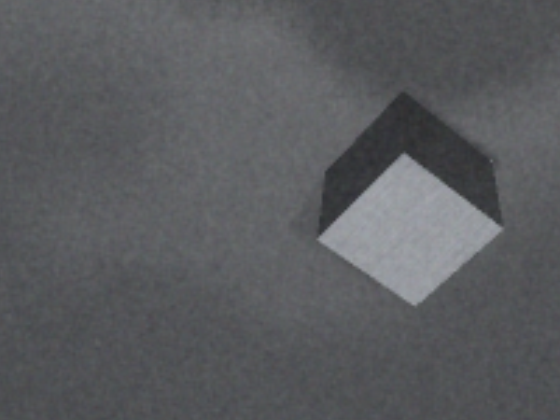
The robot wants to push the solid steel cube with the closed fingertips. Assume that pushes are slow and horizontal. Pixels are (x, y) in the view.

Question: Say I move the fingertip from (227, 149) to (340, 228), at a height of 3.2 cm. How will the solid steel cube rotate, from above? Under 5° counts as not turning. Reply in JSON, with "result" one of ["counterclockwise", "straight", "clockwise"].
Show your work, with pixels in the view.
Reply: In the view, it goes mostly right.
The center of mass is at (409, 198). Projected to the push's height, it's at (409, 221).
The push's line passes below the center of mass.
Pushing right, below the center of mass, turns it counterclockwise.
Answer: {"result": "counterclockwise"}
